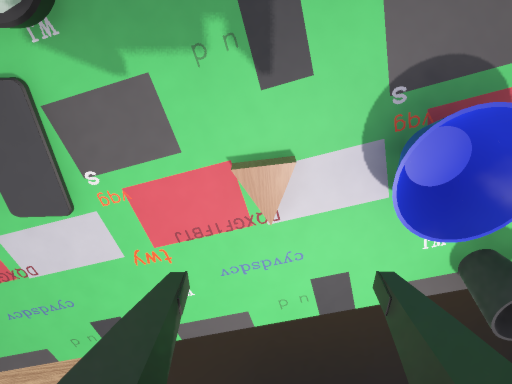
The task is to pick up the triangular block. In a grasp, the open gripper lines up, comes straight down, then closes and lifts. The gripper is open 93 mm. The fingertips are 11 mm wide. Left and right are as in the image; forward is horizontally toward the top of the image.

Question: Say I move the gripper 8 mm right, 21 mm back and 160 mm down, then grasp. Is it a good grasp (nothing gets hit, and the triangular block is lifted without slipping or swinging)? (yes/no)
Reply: yes
